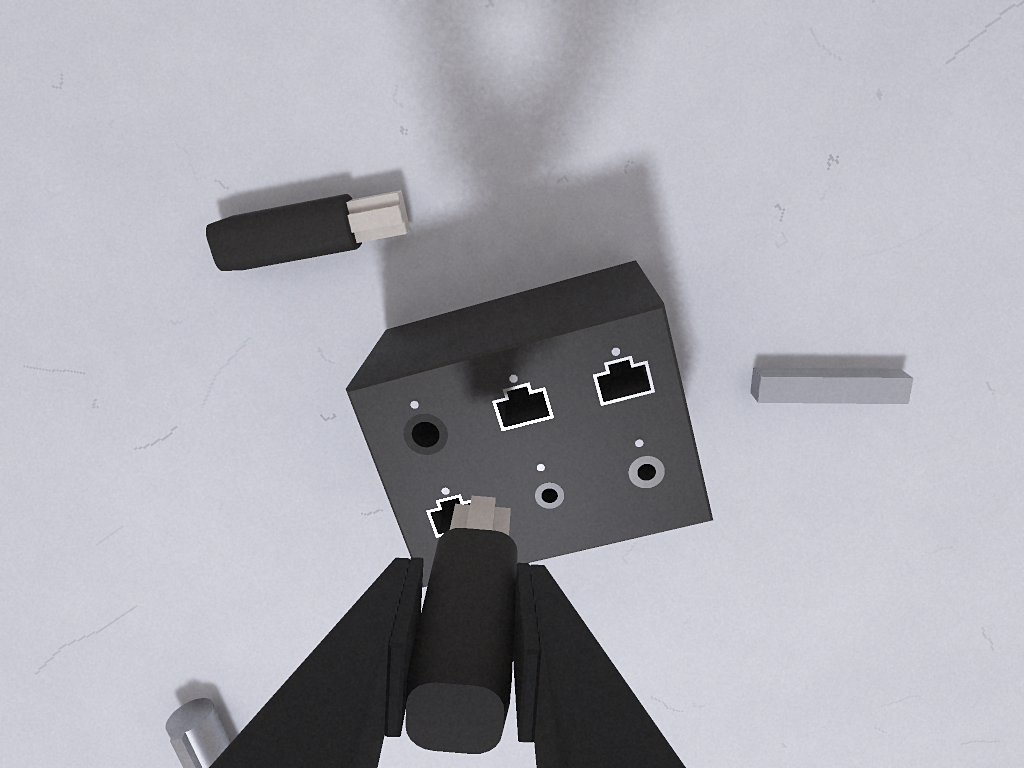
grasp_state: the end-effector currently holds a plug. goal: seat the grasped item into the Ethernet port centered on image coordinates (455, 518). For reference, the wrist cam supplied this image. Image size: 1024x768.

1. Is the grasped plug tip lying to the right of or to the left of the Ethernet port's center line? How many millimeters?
6.1 mm right

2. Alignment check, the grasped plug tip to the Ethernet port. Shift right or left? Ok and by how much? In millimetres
6.1 mm left

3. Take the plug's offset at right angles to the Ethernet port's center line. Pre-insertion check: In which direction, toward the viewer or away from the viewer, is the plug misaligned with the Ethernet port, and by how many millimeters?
Toward the viewer, 19.8 mm

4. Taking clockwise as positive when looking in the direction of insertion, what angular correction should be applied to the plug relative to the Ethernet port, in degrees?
-20°

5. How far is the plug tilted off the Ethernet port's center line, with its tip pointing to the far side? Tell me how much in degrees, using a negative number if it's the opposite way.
1
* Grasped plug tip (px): (482, 519)
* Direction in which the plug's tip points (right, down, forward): [0.03, -0.33, 0.94]
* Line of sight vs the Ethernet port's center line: 31°
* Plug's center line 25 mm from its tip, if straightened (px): (472, 590)
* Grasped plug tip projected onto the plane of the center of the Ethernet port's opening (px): (490, 453)
